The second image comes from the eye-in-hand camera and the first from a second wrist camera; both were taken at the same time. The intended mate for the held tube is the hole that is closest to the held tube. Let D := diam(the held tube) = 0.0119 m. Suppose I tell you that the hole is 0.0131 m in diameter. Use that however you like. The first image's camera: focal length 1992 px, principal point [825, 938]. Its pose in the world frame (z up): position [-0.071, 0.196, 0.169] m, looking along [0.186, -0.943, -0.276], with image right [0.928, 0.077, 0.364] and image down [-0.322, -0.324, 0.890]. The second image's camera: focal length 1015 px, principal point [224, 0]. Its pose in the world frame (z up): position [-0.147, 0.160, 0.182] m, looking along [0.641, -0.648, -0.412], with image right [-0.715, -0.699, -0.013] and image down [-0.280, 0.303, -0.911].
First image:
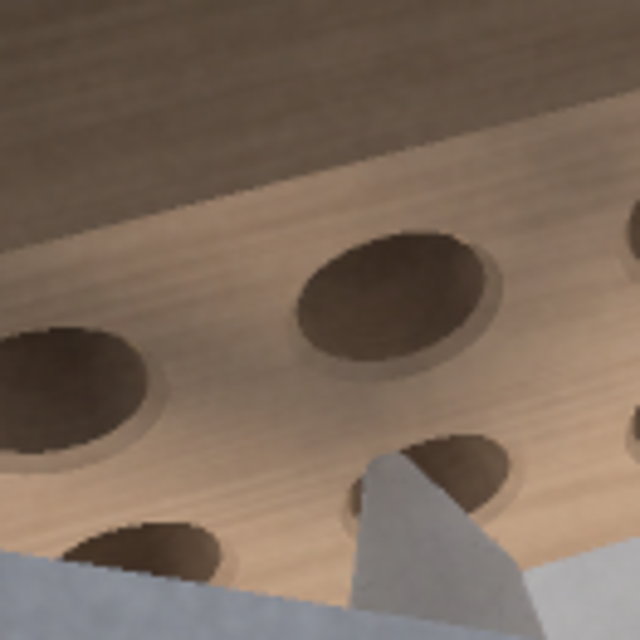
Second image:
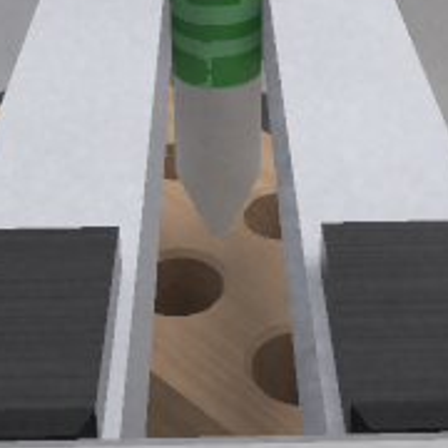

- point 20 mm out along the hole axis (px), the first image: [490, 558]
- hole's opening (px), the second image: [178, 280]
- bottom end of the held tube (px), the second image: [219, 231]
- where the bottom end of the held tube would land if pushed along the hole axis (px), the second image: [220, 277]
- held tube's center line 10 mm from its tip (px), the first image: [432, 589]
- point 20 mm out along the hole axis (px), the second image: [174, 165]
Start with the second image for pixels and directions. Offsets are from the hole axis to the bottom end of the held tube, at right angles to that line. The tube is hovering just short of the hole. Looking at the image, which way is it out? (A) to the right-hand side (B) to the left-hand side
A
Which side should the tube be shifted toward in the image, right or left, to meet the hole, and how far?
Left, 6.1 mm
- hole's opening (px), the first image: [396, 310]
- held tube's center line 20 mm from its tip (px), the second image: [217, 110]
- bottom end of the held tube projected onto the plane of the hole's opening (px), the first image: [350, 367]
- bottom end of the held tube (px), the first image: [386, 465]
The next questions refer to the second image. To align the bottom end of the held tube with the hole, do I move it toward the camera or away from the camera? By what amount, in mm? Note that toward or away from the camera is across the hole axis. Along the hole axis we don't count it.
toward, 0.4 mm
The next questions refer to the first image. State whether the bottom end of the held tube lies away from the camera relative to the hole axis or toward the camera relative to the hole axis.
away
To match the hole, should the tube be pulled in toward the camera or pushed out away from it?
Pulled in
